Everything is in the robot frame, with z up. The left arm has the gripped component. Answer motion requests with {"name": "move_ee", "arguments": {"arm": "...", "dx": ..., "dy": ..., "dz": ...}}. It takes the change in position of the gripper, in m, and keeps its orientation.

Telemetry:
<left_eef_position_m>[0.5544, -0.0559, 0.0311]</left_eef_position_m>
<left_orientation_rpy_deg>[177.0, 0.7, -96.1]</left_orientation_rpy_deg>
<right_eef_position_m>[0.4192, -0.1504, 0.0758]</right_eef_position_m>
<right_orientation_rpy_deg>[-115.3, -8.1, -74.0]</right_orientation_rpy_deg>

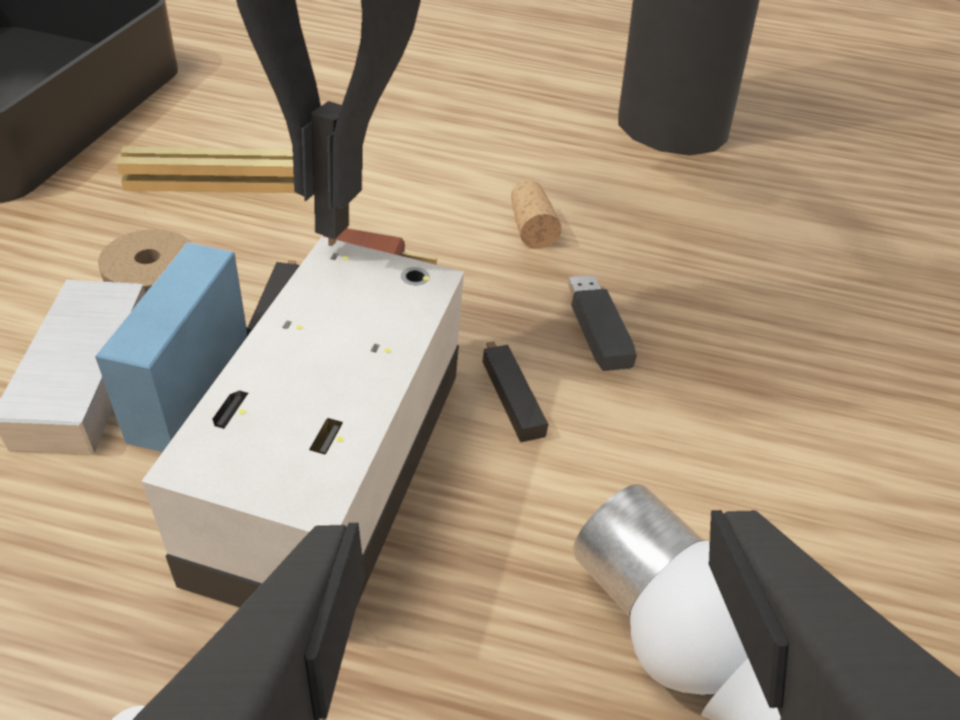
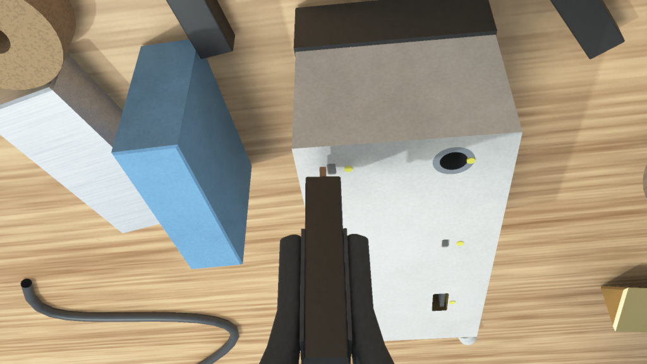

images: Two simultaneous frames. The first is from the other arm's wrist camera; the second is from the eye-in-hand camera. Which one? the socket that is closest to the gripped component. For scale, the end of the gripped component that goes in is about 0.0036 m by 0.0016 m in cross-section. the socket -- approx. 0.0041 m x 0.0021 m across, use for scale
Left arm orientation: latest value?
[177.0, 0.7, -96.1]
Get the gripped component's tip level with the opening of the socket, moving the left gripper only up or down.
{"name": "move_ee", "arguments": {"arm": "left", "dx": 0.0000, "dy": 0.0000, "dz": -0.0028}}
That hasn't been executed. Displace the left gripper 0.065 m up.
{"name": "move_ee", "arguments": {"arm": "left", "dx": 0.0000, "dy": 0.0000, "dz": 0.0650}}
